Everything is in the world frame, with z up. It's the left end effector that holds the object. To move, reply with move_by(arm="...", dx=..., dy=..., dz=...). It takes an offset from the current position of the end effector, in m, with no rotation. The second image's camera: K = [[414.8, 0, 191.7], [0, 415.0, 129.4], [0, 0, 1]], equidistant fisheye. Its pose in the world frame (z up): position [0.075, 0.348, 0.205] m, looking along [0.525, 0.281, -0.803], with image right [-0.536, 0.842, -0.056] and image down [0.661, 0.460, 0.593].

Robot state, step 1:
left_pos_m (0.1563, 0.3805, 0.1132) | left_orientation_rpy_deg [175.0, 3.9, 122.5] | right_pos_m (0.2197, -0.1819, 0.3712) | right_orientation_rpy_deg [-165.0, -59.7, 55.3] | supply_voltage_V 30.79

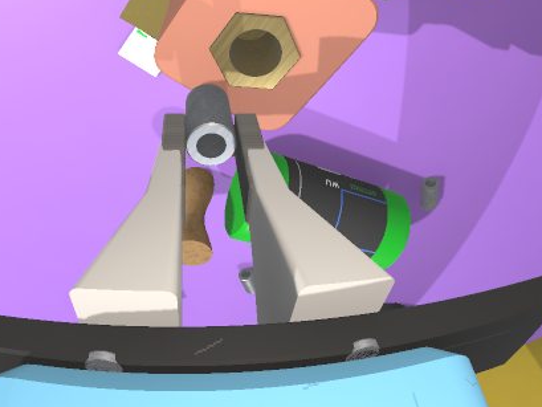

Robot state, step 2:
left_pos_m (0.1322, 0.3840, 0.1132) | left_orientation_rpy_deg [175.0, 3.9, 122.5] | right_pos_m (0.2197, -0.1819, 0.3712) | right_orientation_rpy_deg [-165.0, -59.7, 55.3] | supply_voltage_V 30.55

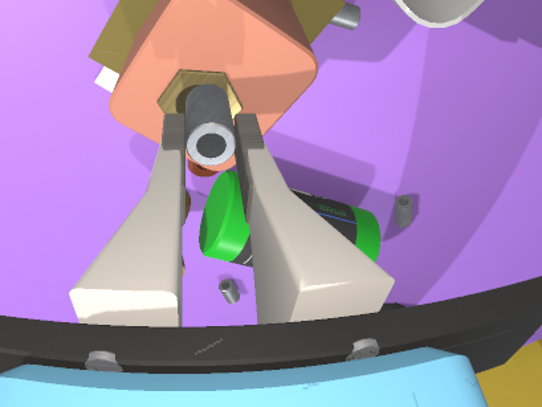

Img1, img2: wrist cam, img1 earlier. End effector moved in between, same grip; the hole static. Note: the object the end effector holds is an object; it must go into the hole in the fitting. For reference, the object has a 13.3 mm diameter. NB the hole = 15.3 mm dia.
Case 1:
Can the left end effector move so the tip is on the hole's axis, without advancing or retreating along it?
move_by(arm="left", dx=0.0025, dy=-0.0011, dz=0.0000)
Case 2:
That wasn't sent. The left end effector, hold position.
move_by(arm="left", dx=0.0000, dy=0.0000, dz=0.0000)
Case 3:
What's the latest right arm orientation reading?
[-165.0, -59.7, 55.3]
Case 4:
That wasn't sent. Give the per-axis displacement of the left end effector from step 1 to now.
(-0.0241, 0.0035, 0.0000)
